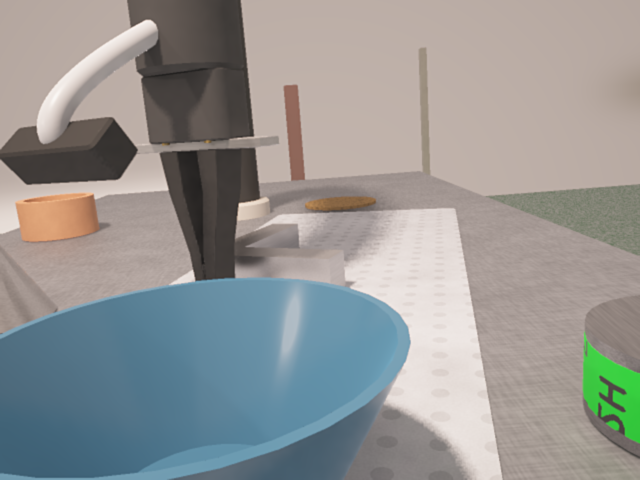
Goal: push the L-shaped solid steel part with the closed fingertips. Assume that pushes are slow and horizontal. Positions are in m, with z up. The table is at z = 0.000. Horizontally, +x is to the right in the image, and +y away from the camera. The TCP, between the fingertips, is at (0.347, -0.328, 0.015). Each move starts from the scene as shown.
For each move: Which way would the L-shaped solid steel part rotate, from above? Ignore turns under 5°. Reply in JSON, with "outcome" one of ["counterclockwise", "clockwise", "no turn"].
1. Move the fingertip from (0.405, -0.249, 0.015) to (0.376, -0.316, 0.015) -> {"outcome": "clockwise"}
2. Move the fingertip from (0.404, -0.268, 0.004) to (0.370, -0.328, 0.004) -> {"outcome": "clockwise"}
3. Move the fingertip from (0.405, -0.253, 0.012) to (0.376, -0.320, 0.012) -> {"outcome": "clockwise"}
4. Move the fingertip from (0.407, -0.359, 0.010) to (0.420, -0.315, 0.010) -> {"outcome": "counterclockwise"}
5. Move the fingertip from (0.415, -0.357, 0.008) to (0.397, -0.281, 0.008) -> {"outcome": "counterclockwise"}
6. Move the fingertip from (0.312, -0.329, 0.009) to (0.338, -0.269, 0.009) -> {"outcome": "clockwise"}
